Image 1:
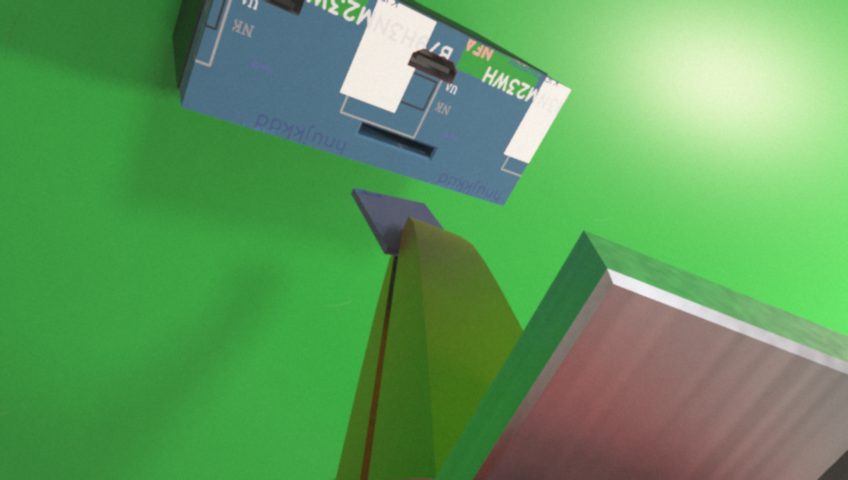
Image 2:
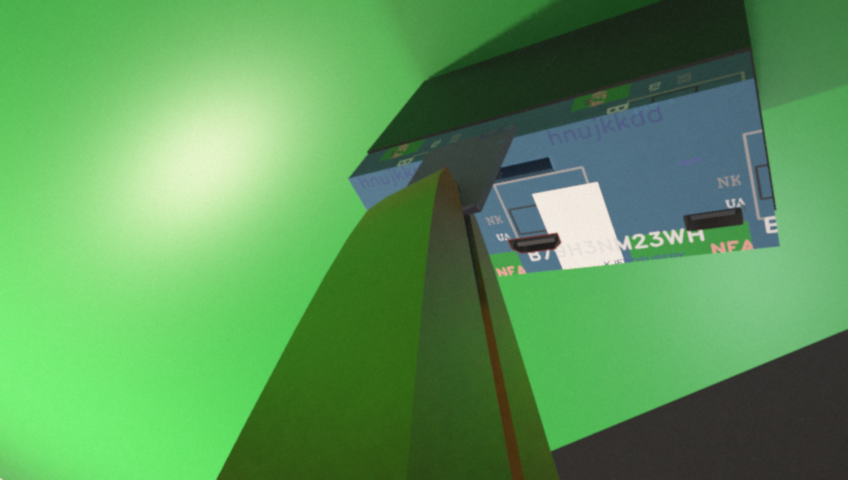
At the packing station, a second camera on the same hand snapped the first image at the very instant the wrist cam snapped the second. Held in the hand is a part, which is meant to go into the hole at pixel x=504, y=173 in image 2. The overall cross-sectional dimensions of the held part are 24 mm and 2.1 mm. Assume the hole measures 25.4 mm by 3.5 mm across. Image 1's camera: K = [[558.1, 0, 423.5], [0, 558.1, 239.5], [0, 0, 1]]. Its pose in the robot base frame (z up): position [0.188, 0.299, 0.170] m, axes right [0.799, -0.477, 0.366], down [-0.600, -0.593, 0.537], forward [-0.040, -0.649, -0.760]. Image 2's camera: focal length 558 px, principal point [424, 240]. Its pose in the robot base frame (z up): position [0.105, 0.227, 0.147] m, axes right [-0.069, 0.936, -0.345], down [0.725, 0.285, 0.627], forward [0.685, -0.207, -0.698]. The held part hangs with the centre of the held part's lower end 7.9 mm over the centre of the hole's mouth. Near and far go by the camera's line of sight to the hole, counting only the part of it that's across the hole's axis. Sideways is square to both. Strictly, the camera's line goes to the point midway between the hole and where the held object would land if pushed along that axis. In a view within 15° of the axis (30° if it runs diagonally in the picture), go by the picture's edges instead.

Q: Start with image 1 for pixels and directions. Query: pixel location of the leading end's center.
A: [388, 198]

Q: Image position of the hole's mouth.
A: [397, 141]

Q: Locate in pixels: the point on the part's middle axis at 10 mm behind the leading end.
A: [399, 214]

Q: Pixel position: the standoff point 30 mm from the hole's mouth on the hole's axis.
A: [436, 188]

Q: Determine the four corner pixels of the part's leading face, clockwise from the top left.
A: [353, 187], [424, 202], [421, 208], [350, 193]

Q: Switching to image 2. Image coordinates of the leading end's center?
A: [470, 141]

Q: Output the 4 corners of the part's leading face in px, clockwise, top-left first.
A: [428, 151], [513, 123], [516, 130], [432, 157]

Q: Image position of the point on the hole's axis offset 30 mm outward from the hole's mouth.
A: [472, 245]

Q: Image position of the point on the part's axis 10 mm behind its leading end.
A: [458, 163]

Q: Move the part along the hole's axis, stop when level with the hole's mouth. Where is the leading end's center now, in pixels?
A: [479, 125]

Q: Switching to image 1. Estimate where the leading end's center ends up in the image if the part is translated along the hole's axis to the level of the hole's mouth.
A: [380, 186]

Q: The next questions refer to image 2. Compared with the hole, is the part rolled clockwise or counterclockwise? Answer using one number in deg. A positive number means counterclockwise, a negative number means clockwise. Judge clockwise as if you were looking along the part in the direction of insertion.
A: 3

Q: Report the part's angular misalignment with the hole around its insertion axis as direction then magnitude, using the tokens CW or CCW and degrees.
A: CCW 3

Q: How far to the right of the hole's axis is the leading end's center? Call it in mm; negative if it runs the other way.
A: -11.5

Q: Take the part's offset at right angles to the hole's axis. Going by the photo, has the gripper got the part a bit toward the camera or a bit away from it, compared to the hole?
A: A bit toward the camera, 9.9 mm.

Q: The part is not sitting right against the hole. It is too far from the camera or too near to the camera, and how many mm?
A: Too near to the camera, by 9.9 mm.
